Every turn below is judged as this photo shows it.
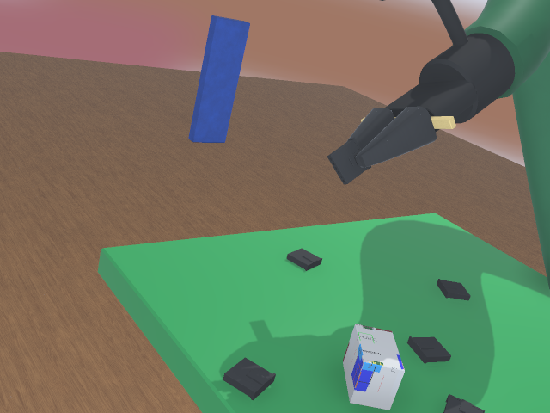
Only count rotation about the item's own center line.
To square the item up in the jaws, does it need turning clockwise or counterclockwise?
clockwise
